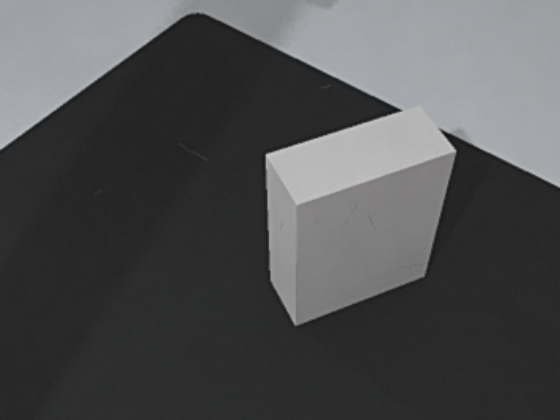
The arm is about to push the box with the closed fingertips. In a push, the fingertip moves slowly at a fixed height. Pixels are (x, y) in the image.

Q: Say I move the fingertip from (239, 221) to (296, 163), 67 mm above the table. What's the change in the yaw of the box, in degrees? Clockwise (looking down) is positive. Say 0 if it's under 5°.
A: 31
